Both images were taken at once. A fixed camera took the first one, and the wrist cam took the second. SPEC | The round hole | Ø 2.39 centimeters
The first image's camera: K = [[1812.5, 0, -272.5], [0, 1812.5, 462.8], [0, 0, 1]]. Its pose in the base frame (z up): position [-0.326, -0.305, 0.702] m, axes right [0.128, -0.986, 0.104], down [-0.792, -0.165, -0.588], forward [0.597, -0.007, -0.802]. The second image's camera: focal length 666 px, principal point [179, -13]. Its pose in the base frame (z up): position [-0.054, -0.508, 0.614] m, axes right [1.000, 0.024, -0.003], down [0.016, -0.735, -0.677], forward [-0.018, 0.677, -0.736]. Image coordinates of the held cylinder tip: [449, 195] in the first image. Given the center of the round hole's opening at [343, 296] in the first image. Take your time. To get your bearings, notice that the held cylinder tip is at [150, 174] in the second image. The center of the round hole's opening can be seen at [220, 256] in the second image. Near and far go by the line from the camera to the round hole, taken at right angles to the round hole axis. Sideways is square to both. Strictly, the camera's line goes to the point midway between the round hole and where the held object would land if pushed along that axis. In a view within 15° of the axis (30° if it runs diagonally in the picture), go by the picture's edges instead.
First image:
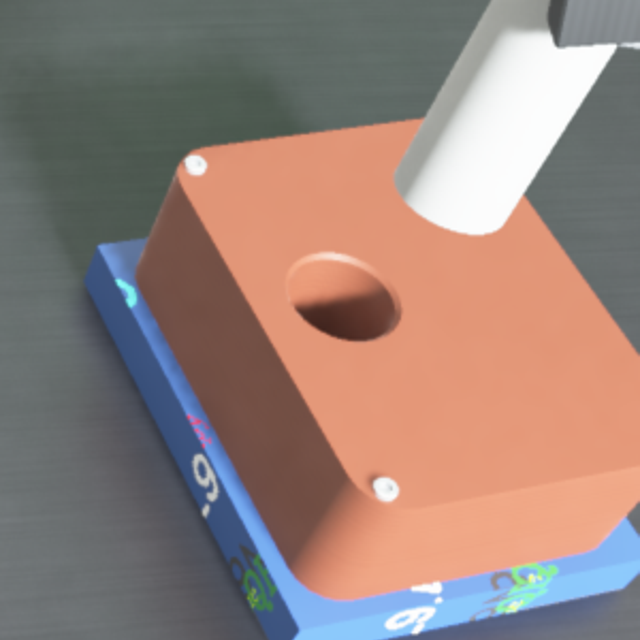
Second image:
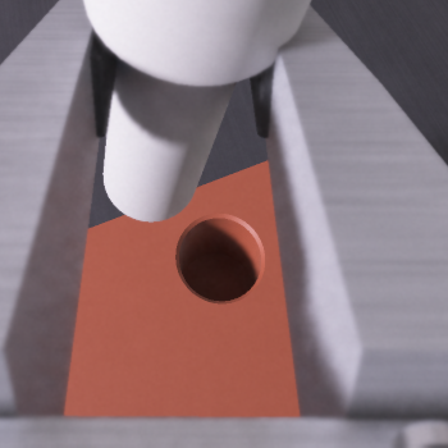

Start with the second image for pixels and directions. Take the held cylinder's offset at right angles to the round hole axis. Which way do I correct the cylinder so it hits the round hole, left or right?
right
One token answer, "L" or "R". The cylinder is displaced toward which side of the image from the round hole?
L
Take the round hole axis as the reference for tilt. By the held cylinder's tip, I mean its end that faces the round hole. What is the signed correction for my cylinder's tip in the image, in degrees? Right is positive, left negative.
8°
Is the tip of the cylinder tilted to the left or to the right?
The tip is tilted to the left.
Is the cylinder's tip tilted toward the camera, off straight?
No.
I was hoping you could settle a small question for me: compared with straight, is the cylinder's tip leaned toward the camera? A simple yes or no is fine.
No
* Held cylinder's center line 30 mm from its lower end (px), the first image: [528, 64]
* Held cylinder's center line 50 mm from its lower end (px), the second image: [177, 60]
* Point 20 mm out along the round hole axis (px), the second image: [223, 228]
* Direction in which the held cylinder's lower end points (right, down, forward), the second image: [-0.13, 0.62, 0.77]
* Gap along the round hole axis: 49.6 mm
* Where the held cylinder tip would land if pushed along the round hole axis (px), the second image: [156, 255]
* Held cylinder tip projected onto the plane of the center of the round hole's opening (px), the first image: [350, 360]
